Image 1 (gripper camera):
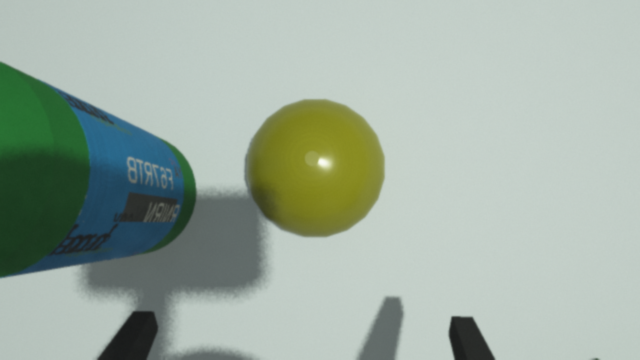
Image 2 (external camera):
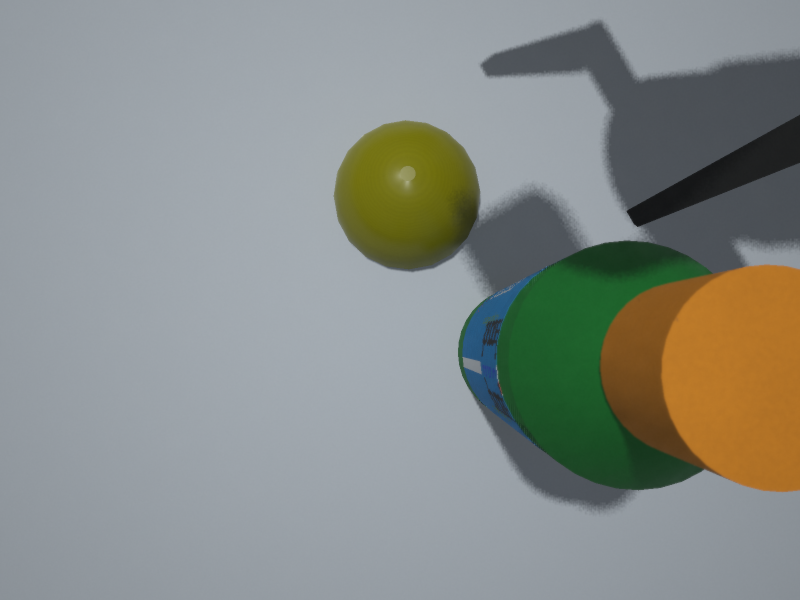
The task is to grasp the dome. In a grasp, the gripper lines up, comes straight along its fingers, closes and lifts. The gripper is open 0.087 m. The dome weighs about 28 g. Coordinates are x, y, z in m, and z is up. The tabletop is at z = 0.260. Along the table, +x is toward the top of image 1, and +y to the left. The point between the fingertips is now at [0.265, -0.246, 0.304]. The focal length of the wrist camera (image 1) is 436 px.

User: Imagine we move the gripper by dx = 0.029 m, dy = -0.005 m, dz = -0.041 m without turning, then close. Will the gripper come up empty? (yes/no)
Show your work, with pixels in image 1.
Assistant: Open fingertips: [212, 221] and [432, 223]
Their height above the table: 0.003 m
Way in: clear.
The fingers overlap it by 0.010 m from their tips.
They only catch its edge, so the first finger pushes it aside.
Answer: yes

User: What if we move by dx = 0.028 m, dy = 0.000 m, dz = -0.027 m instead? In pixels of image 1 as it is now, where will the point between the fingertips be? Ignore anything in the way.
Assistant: [307, 225]

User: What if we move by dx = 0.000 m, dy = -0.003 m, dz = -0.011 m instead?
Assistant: [314, 314]

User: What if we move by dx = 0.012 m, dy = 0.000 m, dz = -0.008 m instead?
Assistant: [303, 278]

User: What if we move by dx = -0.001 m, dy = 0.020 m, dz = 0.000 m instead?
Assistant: [233, 325]

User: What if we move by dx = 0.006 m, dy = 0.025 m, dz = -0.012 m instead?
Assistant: [225, 293]

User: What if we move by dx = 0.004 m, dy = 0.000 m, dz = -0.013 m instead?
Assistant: [304, 301]
